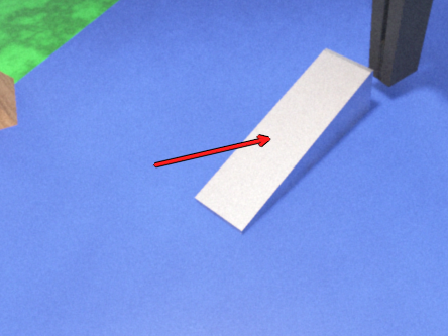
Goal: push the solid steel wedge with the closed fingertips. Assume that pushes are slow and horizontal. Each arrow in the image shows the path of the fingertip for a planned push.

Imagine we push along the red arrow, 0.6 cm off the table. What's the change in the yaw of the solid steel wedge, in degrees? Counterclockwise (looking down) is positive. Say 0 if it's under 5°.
19
